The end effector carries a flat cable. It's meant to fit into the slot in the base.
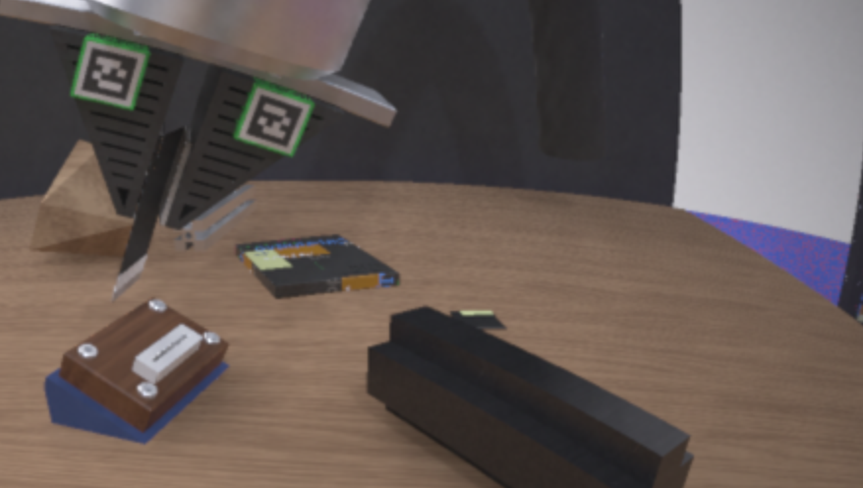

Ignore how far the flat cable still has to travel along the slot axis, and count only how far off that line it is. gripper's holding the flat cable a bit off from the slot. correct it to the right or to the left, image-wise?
to the right

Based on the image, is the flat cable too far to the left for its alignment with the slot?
Yes

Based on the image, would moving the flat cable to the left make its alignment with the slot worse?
Yes

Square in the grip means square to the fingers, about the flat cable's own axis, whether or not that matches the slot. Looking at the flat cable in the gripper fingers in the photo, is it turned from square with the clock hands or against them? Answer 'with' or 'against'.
with

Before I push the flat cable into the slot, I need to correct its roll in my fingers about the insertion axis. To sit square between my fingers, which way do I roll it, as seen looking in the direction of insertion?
Counterclockwise

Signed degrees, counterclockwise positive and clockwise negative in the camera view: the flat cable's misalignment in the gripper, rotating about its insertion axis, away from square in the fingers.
-24°

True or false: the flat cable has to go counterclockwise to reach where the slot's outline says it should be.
False.

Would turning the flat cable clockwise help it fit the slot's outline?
Yes.

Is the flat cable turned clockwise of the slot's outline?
No.

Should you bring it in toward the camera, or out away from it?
In toward the camera

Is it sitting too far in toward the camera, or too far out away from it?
Too far out away from it

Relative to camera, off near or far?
Far
